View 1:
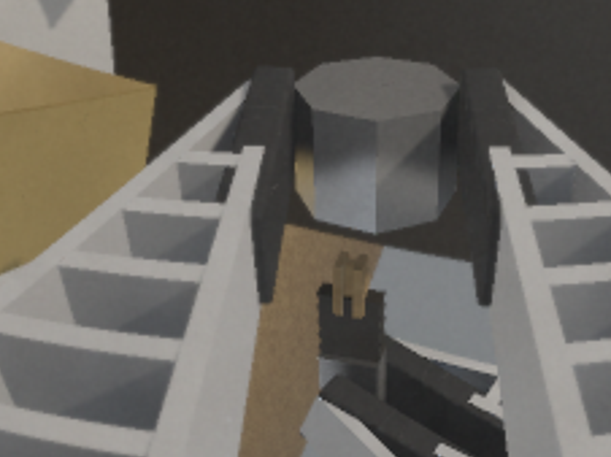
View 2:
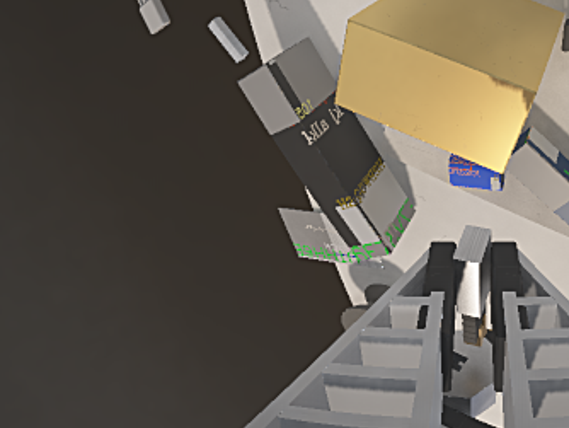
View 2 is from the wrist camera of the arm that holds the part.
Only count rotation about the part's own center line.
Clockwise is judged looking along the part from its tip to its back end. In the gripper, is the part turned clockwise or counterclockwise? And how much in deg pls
16° counterclockwise
